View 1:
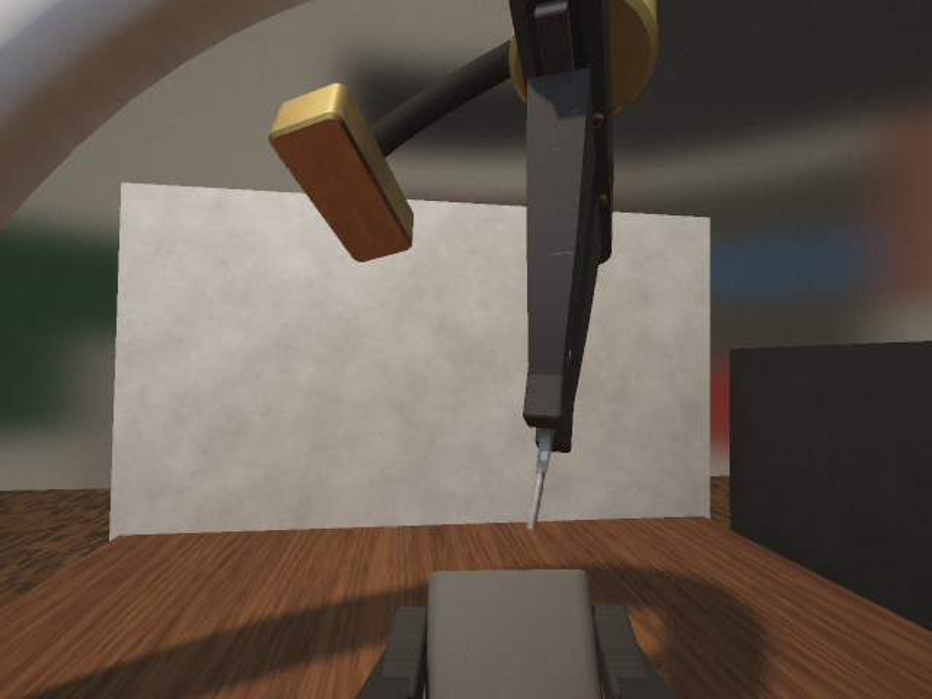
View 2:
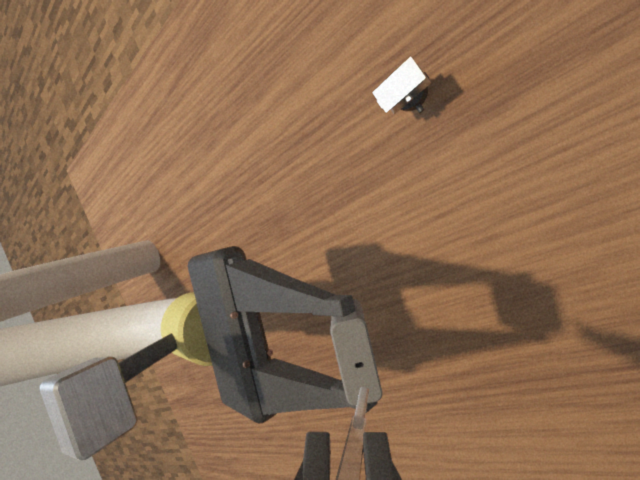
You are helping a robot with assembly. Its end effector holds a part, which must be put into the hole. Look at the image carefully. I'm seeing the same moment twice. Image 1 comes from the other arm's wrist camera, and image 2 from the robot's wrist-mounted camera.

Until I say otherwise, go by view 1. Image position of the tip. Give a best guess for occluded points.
[531, 529]
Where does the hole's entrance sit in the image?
[511, 573]
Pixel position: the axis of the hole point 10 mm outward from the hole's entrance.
[509, 530]
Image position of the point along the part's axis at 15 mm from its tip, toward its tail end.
[541, 469]
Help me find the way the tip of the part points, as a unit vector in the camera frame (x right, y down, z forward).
[-0.21, 0.95, -0.23]
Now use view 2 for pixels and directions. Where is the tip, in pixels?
[364, 389]
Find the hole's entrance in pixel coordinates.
[359, 365]
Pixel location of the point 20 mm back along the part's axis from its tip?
[356, 433]
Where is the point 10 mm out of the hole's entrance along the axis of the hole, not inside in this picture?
[360, 375]
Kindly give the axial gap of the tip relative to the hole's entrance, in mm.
10.3
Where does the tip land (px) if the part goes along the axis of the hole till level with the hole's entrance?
[362, 377]
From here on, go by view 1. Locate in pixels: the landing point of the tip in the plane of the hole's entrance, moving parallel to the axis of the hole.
[534, 573]
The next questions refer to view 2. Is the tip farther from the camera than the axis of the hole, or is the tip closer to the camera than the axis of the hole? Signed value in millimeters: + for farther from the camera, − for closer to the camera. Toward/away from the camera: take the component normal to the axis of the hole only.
5.4
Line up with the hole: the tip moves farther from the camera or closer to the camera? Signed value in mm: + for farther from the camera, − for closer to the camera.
-5.4
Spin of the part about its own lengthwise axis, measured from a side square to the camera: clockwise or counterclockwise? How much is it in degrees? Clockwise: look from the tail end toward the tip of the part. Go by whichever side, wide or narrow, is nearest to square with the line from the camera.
Can't tell exactly from this view: somewhere between 3° counterclockwise and 31° counterclockwise. I'd look again from closer, or from another side.
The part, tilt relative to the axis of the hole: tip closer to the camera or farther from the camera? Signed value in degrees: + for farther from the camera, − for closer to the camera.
-16
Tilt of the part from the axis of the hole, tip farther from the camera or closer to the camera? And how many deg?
16° closer
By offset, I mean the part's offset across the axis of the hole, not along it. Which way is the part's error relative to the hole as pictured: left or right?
Right
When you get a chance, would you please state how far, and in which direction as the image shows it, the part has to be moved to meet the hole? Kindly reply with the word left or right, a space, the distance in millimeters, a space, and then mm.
left 0.8 mm
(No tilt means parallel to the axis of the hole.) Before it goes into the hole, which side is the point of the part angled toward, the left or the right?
It's angled toward the right.
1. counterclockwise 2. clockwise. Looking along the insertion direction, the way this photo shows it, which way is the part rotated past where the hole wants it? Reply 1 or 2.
2
